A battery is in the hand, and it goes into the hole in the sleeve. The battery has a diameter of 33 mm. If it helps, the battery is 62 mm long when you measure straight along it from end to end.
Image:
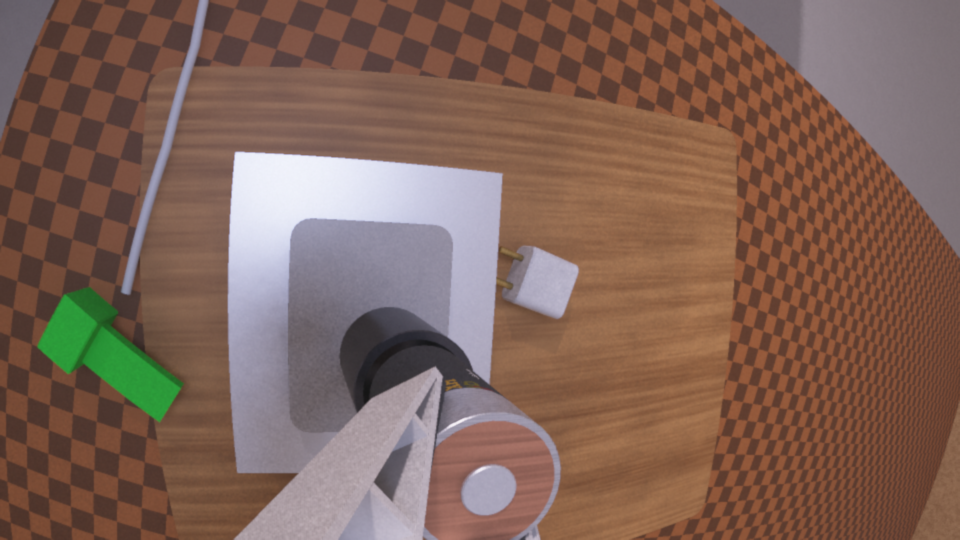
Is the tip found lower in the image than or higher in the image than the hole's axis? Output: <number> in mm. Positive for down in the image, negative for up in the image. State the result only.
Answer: -0.4
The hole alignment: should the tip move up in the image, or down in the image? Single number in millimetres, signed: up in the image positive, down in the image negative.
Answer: -0.4
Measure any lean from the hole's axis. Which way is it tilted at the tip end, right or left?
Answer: right
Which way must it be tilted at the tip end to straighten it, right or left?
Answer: left
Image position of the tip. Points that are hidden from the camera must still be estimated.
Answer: [422, 396]
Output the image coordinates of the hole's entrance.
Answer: [416, 391]
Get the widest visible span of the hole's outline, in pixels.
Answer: 106 px
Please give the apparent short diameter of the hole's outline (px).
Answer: 98 px
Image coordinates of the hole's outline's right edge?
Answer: [466, 386]
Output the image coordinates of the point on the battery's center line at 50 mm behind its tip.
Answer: [470, 466]
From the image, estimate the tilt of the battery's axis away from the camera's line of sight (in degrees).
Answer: 22°
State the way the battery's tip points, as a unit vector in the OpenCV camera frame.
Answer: [-0.32, -0.07, 0.95]
